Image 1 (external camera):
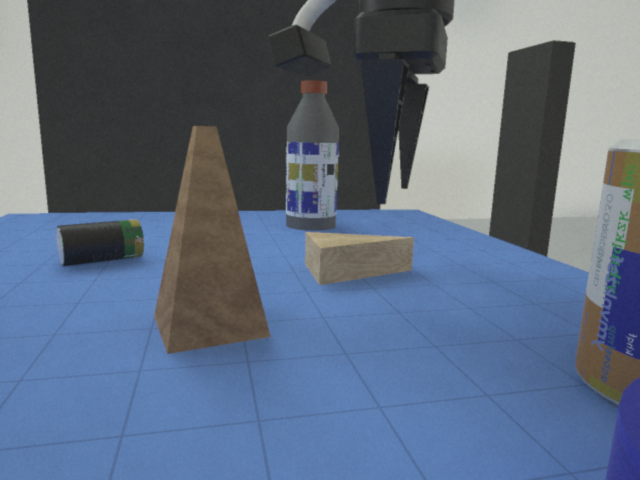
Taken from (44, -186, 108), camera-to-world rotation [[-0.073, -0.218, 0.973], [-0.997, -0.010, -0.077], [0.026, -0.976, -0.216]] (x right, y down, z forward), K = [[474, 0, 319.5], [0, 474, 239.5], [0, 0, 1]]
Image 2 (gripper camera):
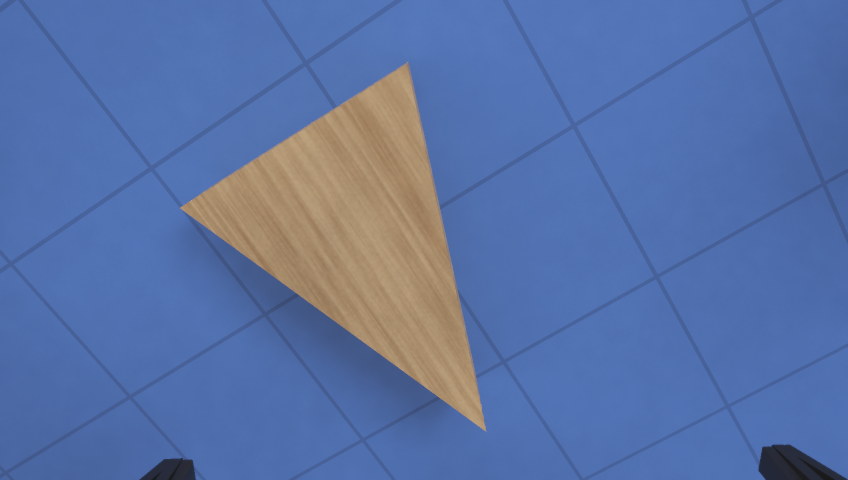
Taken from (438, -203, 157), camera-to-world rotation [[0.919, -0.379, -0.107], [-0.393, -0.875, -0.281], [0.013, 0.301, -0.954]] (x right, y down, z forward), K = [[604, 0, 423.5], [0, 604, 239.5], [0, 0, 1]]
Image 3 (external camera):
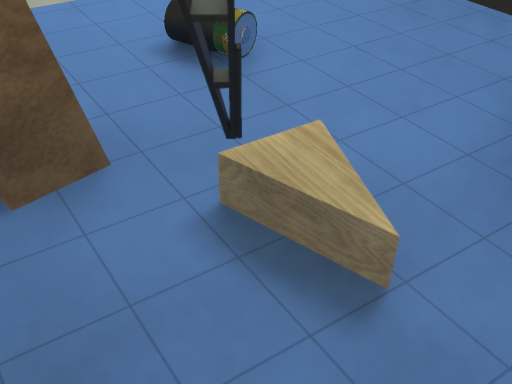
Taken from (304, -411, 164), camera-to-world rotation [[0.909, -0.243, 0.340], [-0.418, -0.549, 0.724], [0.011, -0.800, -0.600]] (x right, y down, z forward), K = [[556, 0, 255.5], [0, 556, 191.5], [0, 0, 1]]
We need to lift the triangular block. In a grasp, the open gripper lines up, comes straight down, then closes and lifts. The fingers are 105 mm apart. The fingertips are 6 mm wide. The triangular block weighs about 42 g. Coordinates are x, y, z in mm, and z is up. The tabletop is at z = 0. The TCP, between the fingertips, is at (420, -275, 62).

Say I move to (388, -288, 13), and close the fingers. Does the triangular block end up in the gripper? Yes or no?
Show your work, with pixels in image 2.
Open fingertips: (179, 425) and (559, 417)
Their height above the table: 13 mm
Way in: clear.
Between the pads: nothing. They close 4 mm to the side of it.
Answer: No
